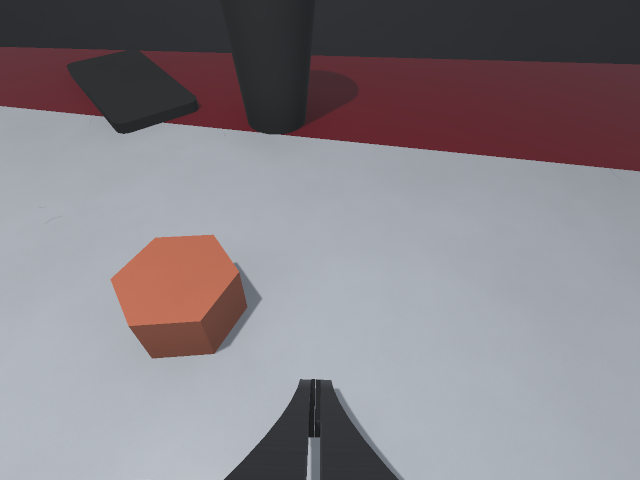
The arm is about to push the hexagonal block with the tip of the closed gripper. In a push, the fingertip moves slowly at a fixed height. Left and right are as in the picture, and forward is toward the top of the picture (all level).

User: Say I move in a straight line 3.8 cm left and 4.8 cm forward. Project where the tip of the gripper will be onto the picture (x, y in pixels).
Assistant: (236, 282)

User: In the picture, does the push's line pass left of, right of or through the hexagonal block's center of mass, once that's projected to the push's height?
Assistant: Right of it

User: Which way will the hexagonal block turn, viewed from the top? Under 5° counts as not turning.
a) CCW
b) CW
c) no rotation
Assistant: a
